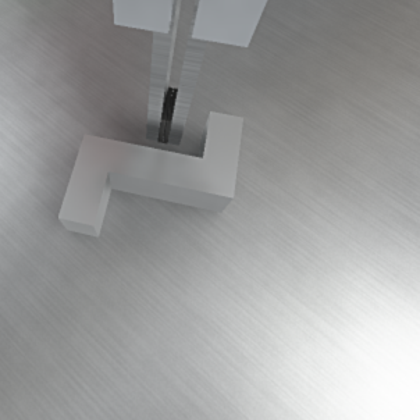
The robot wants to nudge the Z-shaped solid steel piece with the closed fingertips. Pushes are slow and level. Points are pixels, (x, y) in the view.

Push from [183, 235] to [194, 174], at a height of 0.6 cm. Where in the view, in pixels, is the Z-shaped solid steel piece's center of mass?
[154, 174]

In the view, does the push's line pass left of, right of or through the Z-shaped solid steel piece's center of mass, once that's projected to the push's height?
Right of it

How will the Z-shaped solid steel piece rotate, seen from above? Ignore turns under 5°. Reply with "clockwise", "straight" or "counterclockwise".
counterclockwise
